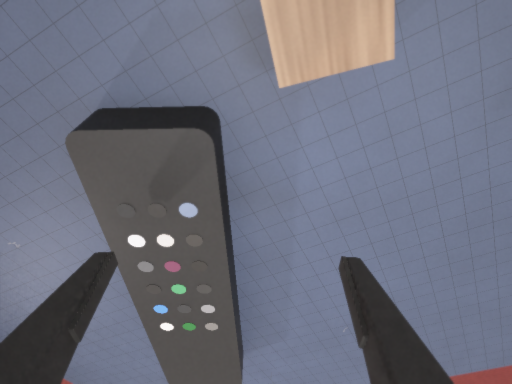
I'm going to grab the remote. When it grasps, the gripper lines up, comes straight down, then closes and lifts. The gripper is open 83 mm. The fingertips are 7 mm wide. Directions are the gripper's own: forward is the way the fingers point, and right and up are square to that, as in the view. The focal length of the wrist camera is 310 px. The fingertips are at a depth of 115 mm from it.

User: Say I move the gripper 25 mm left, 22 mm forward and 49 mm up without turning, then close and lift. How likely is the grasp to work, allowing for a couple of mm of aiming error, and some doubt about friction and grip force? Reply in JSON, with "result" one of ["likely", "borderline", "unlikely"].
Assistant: {"result": "unlikely"}

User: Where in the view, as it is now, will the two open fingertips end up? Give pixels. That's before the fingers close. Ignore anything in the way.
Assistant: (31, 108) and (277, 113)

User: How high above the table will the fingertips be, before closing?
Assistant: 11 mm
